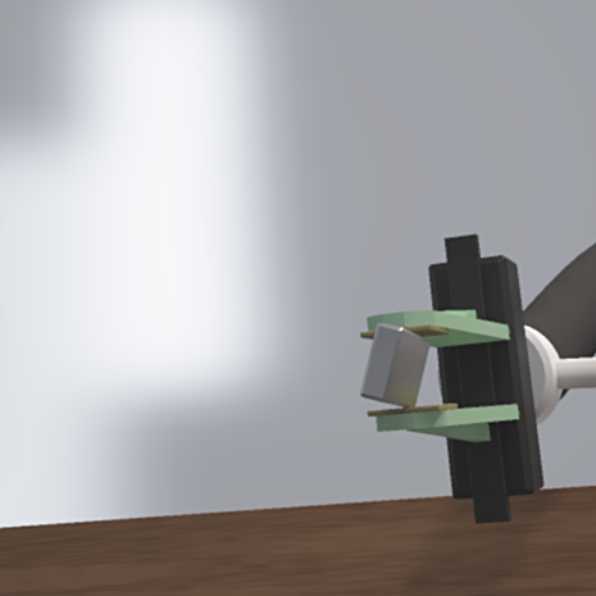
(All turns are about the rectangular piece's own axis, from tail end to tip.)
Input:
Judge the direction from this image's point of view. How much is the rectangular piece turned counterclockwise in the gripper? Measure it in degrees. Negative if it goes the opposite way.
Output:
-19

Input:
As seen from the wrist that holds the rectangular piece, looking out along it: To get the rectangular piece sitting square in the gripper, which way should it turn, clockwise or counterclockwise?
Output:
Clockwise

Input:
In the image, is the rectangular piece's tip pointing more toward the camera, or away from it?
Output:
Toward
